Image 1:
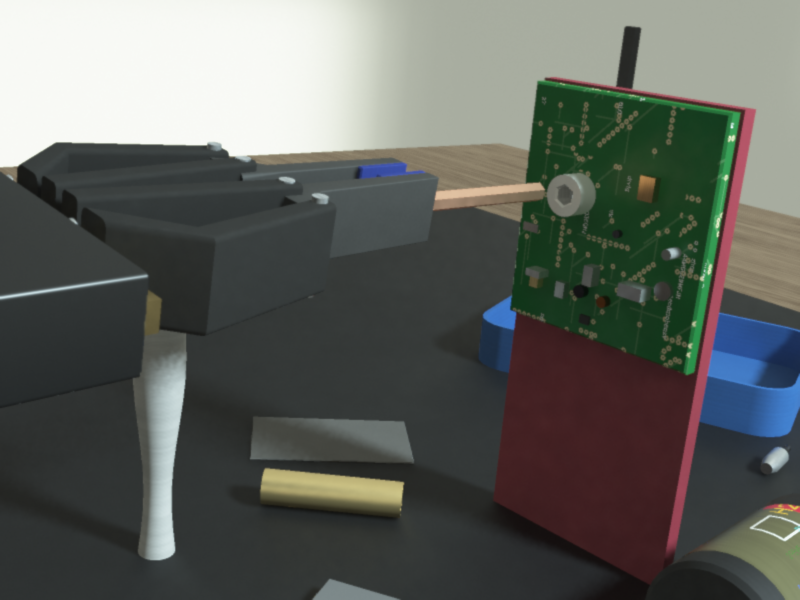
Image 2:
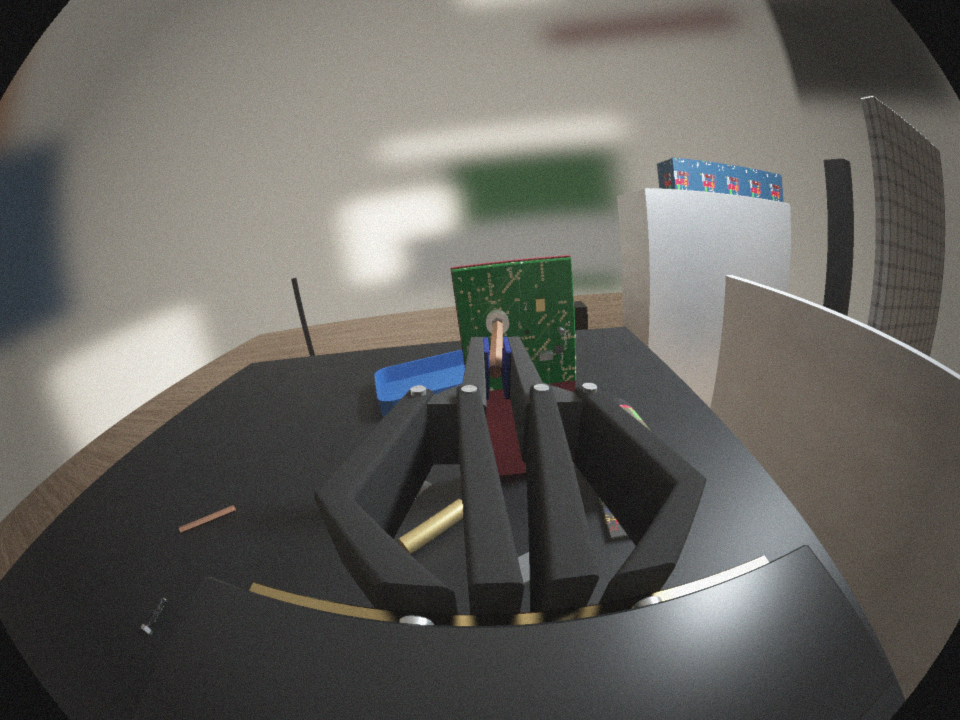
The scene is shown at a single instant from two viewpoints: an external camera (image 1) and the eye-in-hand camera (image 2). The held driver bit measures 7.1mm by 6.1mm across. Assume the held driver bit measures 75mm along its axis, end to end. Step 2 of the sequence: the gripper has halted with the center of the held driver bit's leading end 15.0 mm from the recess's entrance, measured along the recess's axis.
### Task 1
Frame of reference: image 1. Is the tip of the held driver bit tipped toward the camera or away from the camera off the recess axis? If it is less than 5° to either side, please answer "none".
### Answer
none
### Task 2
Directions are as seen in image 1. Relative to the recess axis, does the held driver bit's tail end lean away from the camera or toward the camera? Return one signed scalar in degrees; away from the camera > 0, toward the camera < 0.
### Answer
+3.9
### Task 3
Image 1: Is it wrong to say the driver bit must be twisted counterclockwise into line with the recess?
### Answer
No
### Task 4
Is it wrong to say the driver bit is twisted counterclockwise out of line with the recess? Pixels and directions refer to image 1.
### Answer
Yes
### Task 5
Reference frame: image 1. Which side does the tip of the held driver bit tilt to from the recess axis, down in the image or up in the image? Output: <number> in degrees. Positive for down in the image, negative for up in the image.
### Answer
+1.4
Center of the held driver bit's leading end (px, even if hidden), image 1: (538, 191)
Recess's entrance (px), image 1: (563, 195)
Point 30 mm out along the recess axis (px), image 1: (513, 202)
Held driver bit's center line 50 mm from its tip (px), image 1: (439, 200)
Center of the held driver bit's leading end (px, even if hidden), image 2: (497, 325)
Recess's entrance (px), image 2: (497, 323)
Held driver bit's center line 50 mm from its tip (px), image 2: (496, 352)
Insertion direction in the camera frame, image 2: [-0.01, -0.36, 0.93]
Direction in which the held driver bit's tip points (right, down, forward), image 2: [0.06, -0.37, 0.93]
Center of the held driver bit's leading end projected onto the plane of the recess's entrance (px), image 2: (496, 320)
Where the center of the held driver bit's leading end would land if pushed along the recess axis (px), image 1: (563, 188)
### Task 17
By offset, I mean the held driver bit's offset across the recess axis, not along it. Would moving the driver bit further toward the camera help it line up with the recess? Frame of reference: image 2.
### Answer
No
